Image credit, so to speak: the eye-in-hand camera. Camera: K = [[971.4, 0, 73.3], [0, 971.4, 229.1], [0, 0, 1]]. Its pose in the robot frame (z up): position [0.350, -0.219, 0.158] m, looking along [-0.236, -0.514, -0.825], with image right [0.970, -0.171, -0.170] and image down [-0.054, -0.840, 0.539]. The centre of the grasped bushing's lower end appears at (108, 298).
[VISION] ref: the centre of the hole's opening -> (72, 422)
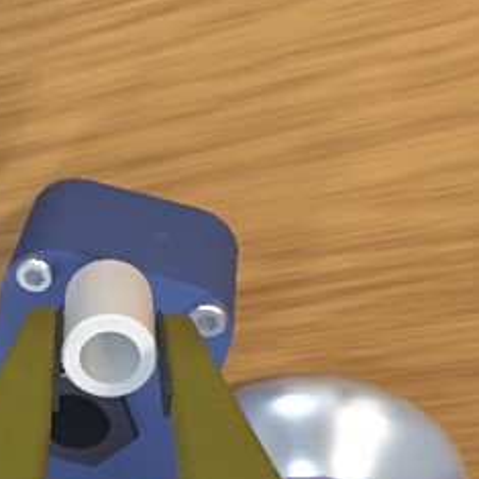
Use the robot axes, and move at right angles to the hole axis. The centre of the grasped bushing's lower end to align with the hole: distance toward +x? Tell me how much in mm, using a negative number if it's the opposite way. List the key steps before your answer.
Move to the right ≈ -1.0 mm, along [0.94, -0.34, 0.00]
Move away from the viewer ≈ 36.1 mm, along [-0.34, -0.94, 0.00]
x: -1.0 × 0.94 + 36.1 × -0.34 = -13.2 mm
So: -13.2
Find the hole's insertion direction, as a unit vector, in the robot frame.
[0.00, 0.00, -1.00]
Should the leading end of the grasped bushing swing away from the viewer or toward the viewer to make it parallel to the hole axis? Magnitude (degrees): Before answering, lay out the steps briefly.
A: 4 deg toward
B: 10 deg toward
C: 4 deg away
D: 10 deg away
If it were straight, the grasped bushing would be seen about 38° from end-on
It's seen about 28° from end-on
Its rear end leans 38 - 28 = 10° toward the viewer, so its leading end points away from the viewer
So: B
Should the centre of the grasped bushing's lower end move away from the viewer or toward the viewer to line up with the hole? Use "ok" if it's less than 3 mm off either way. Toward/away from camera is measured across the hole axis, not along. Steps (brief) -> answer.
Leading end at (108, 298), hole at (72, 422)
Gap along the axis ≈ 7.0 mm
Pushed straight in, it lands at (114, 273)
Its miss has a component of 153.7 px toward the viewer
Scale that way ≈ 4.25 px/mm
Offset = 153.7 / 4.25 = 36.2 mm
So: Away
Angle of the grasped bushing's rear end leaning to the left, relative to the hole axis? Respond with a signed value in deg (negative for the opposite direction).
-7
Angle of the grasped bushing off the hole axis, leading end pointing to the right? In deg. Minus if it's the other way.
-7
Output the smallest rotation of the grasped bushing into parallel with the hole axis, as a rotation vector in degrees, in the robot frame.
[8, -10, 0]
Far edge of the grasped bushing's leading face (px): (100, 335)
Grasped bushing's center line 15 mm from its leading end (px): (109, 346)
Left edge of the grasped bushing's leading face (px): (66, 290)
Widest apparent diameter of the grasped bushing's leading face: 86 px
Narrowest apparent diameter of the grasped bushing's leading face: 76 px
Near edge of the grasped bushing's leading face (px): (116, 260)
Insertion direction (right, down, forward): [0.17, -0.54, 0.82]
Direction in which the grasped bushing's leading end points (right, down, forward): [0.02, -0.41, 0.91]
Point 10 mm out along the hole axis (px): (63, 461)
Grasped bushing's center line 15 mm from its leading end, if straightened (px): (94, 358)
